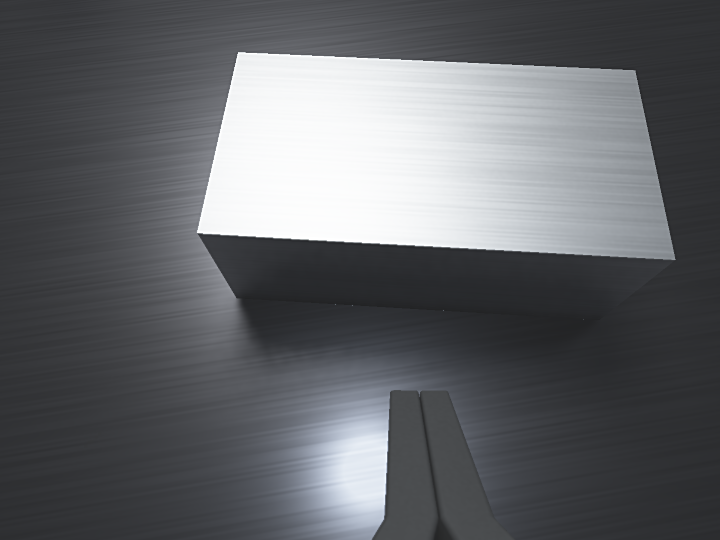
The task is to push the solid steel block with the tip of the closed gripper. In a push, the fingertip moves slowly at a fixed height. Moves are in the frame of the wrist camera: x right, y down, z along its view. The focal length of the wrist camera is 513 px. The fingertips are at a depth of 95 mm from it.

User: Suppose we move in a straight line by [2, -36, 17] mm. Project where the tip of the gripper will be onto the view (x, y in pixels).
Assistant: [417, 248]

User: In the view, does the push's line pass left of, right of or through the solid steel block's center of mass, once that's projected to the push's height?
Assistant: Through it

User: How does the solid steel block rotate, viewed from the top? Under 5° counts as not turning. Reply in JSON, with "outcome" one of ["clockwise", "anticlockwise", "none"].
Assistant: {"outcome": "none"}
